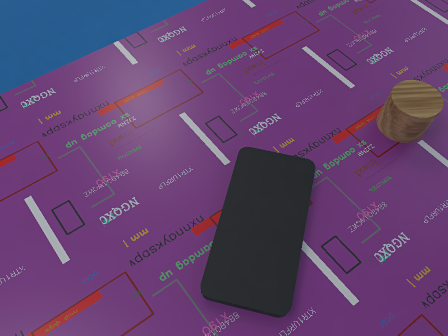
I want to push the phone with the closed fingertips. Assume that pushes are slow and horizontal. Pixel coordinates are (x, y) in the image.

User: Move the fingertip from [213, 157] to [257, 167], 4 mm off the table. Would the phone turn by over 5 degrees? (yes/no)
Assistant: yes
